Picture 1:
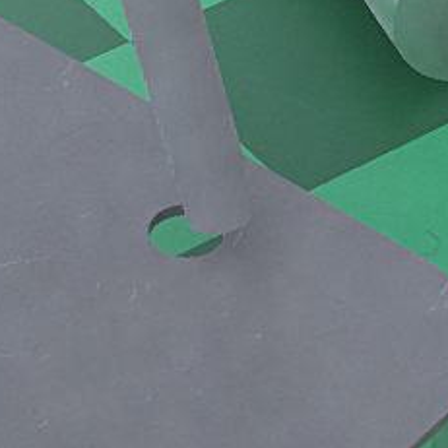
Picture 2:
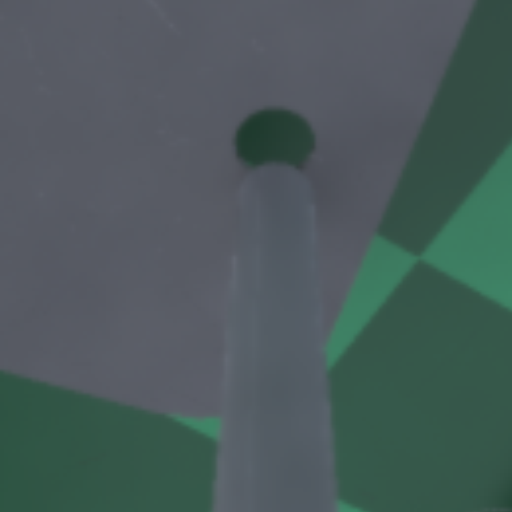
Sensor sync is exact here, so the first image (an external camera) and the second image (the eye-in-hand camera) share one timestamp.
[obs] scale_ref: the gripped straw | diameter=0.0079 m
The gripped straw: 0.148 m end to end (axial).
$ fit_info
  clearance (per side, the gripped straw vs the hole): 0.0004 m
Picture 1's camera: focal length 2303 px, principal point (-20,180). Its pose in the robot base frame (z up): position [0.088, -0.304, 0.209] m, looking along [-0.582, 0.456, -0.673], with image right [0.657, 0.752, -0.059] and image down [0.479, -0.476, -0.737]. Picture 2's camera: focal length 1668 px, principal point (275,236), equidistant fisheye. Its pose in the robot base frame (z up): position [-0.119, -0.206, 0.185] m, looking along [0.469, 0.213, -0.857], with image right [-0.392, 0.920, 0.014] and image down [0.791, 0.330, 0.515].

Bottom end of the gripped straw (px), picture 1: (221,211)
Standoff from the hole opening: 4 mm
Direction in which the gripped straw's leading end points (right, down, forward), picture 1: [0.28, 0.77, 0.58]
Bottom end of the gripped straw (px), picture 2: (275,198)
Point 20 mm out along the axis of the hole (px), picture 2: (277,242)
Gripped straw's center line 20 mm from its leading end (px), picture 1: (179,66)

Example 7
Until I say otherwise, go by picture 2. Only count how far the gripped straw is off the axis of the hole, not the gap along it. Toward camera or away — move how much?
4 mm toward the camera.

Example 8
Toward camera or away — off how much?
4 mm away from the camera.
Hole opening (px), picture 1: (186,230)
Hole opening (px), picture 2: (274,144)
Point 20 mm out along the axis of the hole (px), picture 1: (186,94)

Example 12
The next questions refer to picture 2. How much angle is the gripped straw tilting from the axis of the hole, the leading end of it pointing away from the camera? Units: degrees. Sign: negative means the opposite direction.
14

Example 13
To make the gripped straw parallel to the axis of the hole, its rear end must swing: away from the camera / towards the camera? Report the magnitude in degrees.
Away, 14 degrees
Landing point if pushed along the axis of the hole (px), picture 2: (275,178)
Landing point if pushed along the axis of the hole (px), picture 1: (220,240)
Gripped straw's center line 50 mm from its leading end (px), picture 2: (275,378)
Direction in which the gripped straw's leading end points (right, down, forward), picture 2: [0.00, -0.29, 0.96]

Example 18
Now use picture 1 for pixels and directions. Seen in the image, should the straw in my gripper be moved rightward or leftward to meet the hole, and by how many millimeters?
Leftward, 4 mm

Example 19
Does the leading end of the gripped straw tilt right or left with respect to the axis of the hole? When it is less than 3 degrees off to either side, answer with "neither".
Right

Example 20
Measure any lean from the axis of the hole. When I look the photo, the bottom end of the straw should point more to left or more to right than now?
left
